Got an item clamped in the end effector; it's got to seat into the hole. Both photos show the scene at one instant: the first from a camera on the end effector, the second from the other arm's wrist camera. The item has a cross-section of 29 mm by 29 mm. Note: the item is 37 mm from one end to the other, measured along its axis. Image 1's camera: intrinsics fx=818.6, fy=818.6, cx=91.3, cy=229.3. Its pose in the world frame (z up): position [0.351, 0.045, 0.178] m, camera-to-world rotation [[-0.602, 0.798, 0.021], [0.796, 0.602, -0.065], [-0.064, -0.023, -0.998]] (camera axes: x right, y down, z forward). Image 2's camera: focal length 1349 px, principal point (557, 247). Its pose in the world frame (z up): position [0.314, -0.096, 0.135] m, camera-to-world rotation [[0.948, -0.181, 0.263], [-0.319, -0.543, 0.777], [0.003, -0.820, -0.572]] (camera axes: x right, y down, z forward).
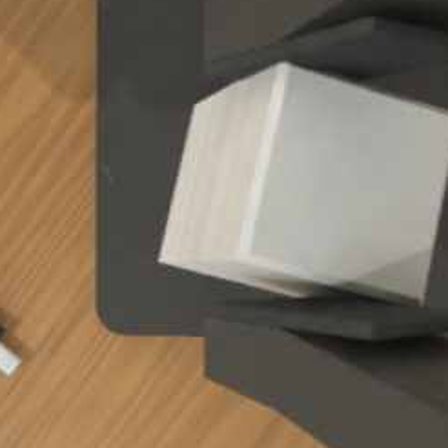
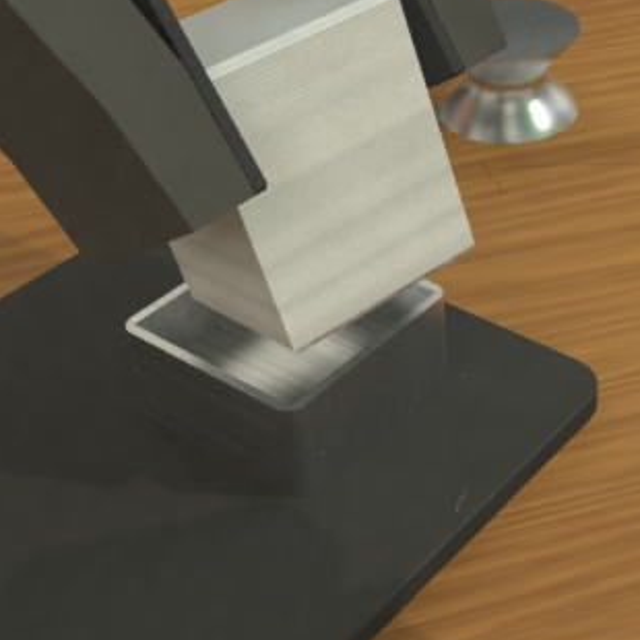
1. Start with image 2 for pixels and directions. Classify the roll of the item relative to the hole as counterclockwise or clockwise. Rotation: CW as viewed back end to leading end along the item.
clockwise

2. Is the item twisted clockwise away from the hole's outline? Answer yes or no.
Yes

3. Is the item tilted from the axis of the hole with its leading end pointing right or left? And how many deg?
12 degrees right

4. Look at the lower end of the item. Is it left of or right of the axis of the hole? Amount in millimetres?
6.8 mm right

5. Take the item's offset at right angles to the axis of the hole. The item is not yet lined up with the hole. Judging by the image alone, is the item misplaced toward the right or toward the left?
Toward the right

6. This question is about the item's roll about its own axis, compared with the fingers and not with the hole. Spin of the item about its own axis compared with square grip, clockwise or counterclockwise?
clockwise

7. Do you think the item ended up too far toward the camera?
Yes

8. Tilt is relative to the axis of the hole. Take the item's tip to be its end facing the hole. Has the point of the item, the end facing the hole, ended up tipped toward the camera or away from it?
Toward the camera

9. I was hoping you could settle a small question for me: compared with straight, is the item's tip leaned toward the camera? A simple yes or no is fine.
Yes
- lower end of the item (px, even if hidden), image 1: (247, 203)
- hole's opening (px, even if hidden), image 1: (279, 190)
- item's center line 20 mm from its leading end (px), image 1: (298, 194)
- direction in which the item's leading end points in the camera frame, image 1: [-0.22, 0.04, 0.97]
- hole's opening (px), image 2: (287, 307)
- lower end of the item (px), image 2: (333, 279)
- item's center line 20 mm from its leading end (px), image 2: (285, 147)
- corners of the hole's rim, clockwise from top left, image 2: (133, 324), (284, 226), (435, 291), (290, 405)
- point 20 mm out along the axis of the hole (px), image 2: (270, 187)
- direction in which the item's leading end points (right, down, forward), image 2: [0.24, 0.87, 0.44]
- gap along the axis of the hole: 6.0 mm
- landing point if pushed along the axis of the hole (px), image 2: (337, 314)
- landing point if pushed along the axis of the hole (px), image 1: (243, 205)
